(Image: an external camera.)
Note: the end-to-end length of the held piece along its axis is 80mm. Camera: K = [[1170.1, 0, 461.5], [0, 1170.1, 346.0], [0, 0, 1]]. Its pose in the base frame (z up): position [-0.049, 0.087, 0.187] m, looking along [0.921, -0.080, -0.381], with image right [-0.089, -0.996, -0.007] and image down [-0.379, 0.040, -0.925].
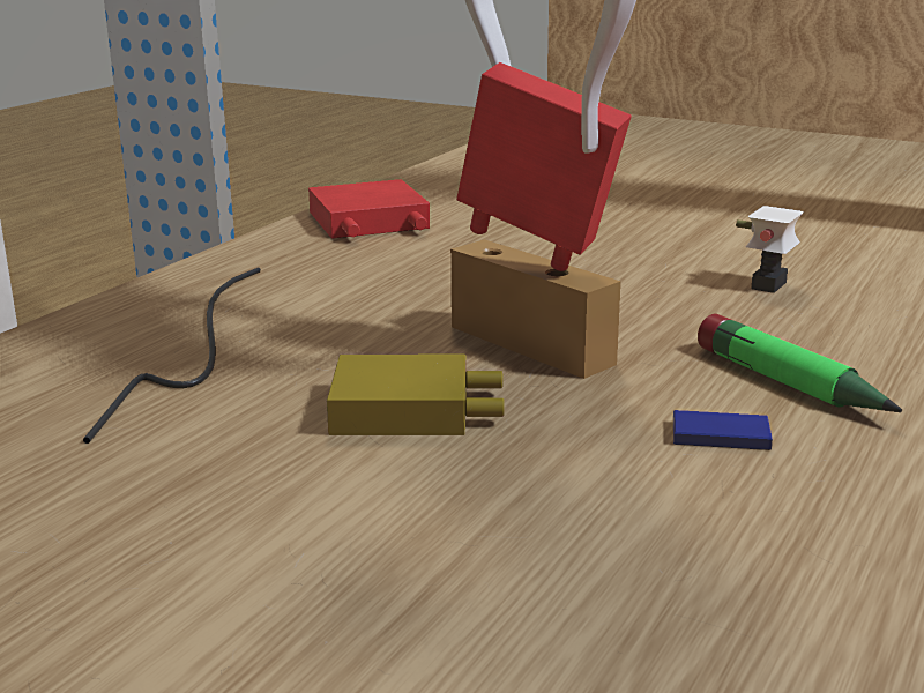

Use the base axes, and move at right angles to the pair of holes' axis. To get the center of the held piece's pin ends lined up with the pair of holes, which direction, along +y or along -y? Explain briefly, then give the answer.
Move right ≈ 2.5 mm, along [-0.14, -0.99, 0.00]
Move farther from the camera ≈ 2.3 mm, along [0.99, -0.14, 0.00]
y: 2.5 × -0.99 + 2.3 × -0.14 = -2.8 mm
So: -y
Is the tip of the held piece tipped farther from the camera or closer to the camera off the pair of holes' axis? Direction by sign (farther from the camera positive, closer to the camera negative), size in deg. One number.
16
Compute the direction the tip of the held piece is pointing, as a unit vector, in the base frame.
[0.29, 0.15, -0.94]
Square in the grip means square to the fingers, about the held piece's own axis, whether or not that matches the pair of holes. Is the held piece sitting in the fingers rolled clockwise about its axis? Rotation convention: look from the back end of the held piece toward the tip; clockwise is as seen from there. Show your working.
Across its tip, its midline runs from (470, 226) to (566, 270)
Square in the fingers, that would run from (487, 219) to (550, 278)
So it's rolled about 27° counterclockwise
So: No
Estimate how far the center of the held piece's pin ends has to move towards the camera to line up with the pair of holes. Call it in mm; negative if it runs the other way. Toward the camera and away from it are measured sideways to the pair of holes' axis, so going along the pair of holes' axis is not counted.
-2.3
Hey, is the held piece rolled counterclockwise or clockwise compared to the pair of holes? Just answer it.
Counterclockwise
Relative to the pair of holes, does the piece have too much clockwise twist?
No.
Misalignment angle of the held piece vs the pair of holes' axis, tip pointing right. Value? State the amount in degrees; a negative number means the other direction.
-11
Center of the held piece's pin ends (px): (518, 248)
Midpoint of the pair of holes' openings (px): (523, 262)
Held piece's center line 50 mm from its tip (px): (541, 155)
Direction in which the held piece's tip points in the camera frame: [-0.17, 0.77, 0.62]
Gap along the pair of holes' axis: 7.5 mm
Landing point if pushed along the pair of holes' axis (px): (518, 263)
